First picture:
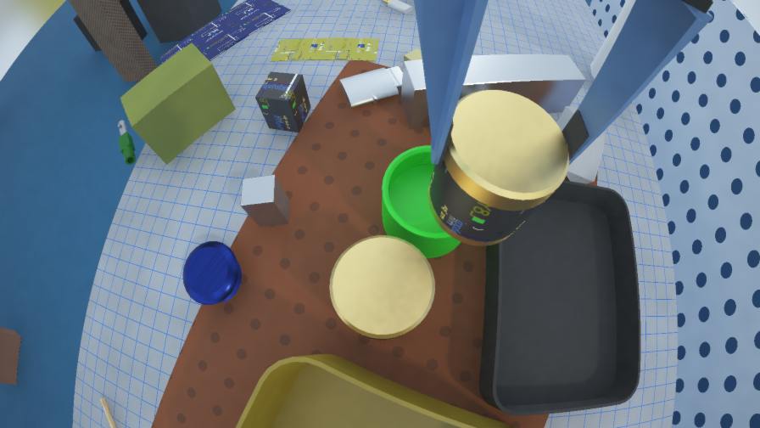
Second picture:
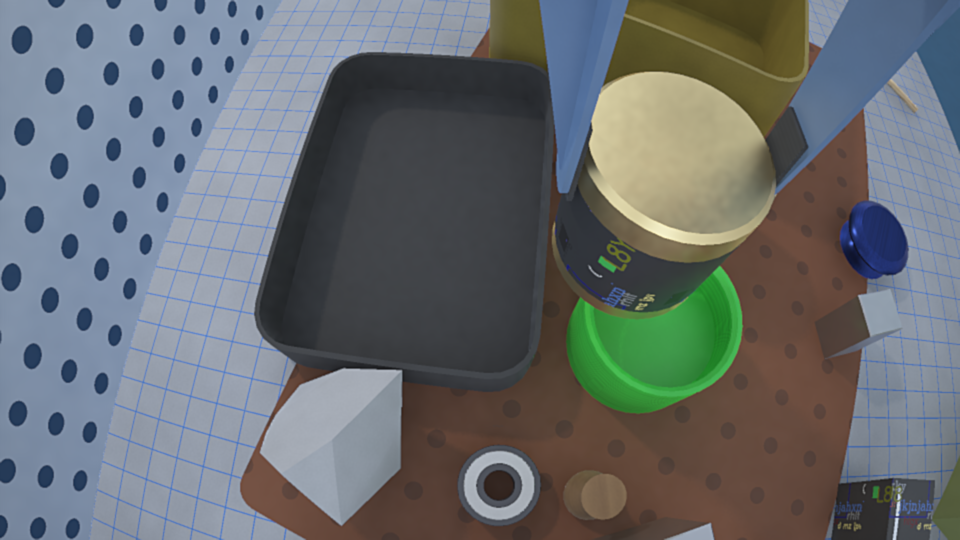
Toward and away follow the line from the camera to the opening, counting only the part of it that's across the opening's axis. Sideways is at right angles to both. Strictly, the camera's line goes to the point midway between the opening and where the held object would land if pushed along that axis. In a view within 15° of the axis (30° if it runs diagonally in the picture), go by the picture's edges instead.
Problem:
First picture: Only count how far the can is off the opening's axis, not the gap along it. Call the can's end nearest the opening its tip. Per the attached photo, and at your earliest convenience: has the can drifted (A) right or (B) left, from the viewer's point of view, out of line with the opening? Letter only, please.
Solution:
A

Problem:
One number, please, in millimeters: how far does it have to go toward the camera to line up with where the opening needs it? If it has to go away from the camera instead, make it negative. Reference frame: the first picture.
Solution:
-7.7 mm

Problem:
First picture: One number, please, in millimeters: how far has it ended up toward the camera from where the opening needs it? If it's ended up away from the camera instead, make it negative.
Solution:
+7.7 mm
